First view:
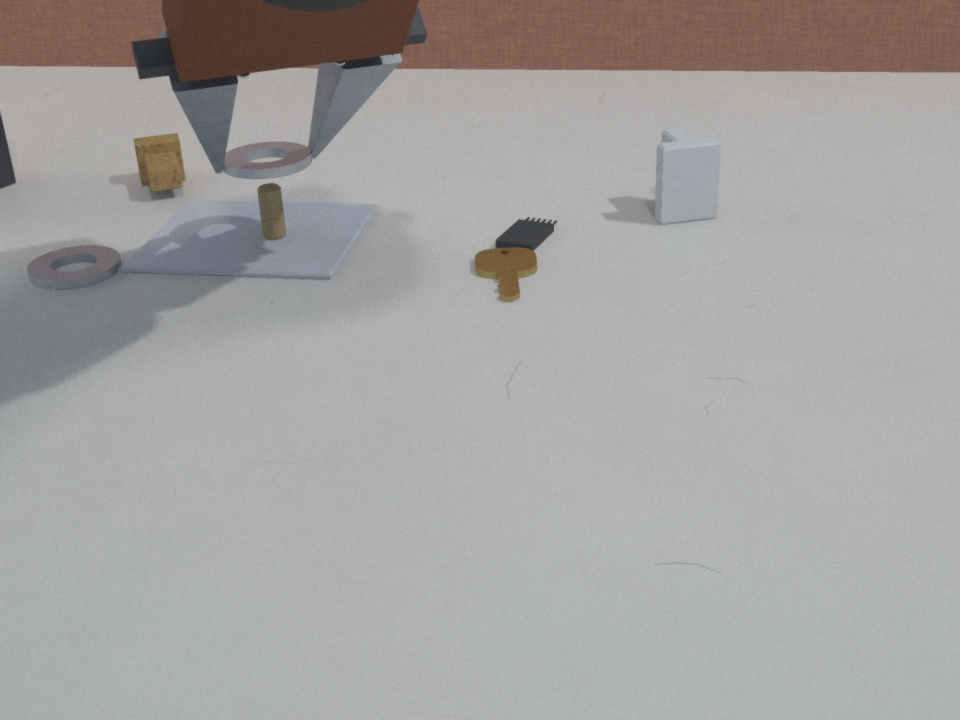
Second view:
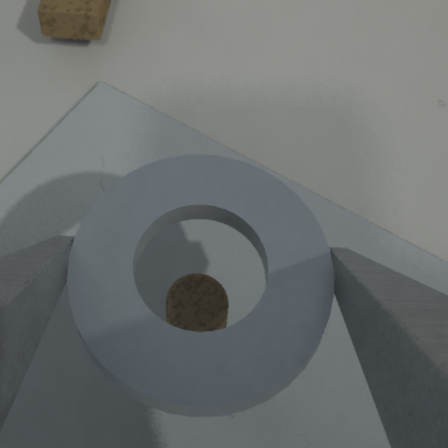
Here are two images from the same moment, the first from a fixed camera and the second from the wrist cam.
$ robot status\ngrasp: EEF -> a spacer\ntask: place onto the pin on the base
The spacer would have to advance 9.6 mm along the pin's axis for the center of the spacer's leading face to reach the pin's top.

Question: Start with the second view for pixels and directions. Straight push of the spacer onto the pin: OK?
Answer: Yes. It's lined up and straight, so slide it straight on.

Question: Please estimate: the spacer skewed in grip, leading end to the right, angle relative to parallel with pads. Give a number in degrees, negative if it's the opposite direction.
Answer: -0.1
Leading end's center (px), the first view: x=267, y=164
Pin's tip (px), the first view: x=268, y=186
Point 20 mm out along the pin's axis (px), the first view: x=262, y=139
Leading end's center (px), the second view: x=200, y=277
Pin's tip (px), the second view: x=197, y=300
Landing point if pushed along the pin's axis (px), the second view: x=199, y=306
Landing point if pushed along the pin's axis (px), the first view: x=270, y=186
